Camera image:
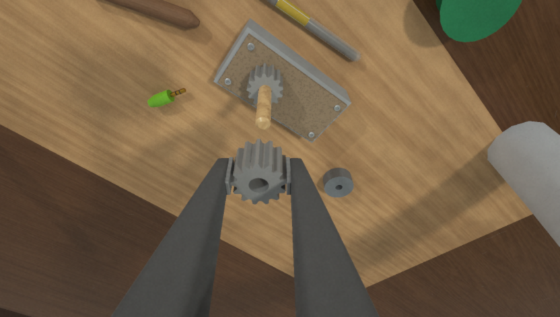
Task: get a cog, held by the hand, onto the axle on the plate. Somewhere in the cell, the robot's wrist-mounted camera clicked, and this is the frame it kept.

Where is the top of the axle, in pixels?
[262, 125]
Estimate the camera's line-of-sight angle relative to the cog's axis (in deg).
39°
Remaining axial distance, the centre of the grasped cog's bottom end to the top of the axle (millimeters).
31 mm
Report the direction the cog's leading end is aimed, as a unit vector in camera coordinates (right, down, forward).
[0.00, -0.63, 0.77]
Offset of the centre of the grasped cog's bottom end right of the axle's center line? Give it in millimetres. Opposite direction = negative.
0
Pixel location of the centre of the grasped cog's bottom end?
[260, 159]
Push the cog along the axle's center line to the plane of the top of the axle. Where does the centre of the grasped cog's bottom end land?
[262, 125]
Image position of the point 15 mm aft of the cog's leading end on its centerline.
[259, 180]
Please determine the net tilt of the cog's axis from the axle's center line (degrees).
0°
